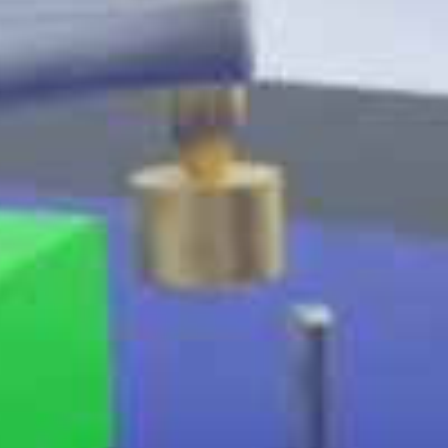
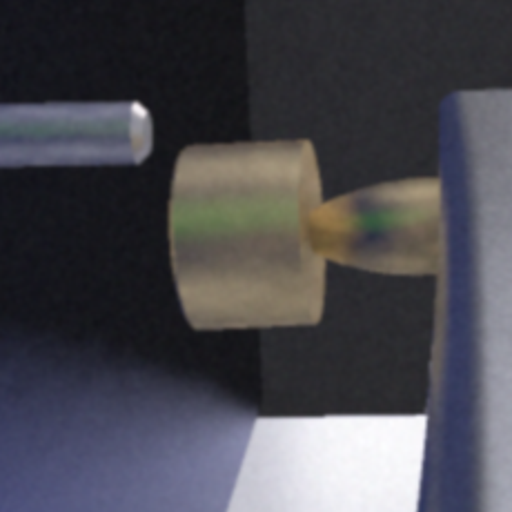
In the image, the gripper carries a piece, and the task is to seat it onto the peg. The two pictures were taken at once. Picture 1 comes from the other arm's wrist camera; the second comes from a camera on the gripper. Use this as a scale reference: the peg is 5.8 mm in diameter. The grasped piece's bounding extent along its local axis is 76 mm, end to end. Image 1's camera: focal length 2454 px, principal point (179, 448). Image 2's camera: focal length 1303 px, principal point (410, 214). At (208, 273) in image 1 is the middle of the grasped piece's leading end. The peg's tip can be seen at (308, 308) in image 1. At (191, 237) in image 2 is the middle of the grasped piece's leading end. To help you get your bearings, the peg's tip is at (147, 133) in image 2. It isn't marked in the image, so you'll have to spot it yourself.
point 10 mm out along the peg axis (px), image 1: (307, 221)
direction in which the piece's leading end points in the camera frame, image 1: [0.04, 0.96, 0.27]
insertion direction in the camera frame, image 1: [0.03, 0.94, 0.33]
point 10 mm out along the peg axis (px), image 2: (252, 131)
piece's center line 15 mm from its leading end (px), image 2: (357, 229)
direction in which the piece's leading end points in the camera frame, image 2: [-1.00, 0.05, 0.06]
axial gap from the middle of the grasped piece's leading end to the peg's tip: 0.0051 m
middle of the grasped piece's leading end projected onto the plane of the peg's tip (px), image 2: (135, 238)
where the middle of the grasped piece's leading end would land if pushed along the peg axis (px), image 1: (210, 317)

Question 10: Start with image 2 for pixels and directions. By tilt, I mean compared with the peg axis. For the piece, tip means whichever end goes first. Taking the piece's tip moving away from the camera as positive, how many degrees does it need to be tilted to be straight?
-3°

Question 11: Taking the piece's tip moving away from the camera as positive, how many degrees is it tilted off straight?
3°

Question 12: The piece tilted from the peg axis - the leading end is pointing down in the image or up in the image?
down

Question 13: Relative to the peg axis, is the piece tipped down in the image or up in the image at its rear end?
up

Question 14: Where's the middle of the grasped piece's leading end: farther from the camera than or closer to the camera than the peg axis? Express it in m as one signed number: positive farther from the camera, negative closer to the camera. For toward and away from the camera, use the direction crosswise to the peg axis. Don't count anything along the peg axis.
-0.0061

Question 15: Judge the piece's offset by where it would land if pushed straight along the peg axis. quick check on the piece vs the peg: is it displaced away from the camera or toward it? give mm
toward the camera, 6.1 mm
